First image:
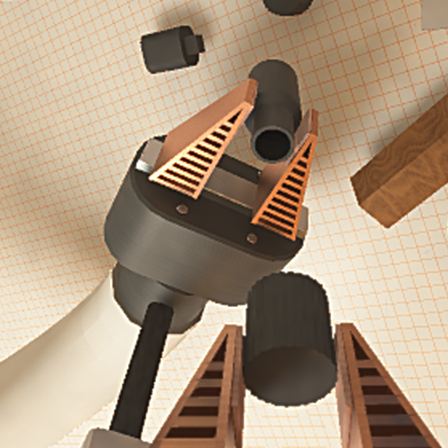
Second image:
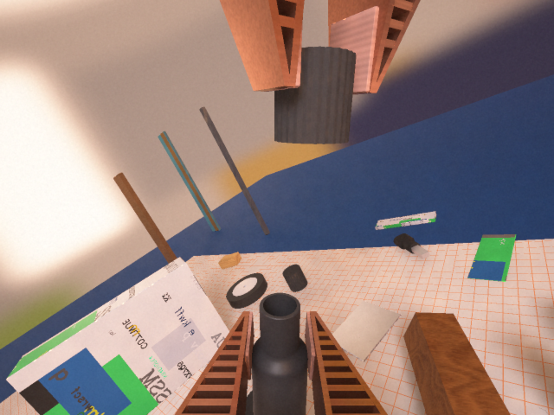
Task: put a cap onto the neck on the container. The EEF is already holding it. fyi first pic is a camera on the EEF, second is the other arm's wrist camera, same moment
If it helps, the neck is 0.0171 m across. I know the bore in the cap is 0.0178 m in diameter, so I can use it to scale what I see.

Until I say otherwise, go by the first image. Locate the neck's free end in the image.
(272, 145)
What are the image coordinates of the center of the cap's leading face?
(287, 301)
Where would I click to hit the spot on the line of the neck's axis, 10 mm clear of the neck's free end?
(272, 158)
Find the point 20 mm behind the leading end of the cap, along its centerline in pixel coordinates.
(289, 366)
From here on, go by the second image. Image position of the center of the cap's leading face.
(310, 140)
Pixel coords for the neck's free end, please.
(279, 304)
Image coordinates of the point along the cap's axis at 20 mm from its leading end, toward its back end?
(314, 68)
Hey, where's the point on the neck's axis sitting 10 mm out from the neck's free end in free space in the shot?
(279, 283)
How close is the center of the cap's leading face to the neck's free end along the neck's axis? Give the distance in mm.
66.6 mm
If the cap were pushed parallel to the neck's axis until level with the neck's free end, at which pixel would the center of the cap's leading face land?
(304, 319)
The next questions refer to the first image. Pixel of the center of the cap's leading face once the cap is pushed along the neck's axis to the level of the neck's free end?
(282, 171)
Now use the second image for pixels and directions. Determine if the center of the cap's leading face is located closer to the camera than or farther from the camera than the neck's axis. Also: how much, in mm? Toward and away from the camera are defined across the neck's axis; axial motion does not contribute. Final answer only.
closer, 8.1 mm
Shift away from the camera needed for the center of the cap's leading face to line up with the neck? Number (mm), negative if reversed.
8.1
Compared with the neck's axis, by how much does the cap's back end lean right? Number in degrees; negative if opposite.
1
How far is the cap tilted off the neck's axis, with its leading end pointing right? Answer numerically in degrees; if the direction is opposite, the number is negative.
-1
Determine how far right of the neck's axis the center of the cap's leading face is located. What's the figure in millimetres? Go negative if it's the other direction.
9.8
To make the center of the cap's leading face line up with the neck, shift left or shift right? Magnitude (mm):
left, 9.8 mm
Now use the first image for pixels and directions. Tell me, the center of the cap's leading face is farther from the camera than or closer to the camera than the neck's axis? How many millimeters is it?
farther, 12.1 mm
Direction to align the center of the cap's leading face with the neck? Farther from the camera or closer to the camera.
closer
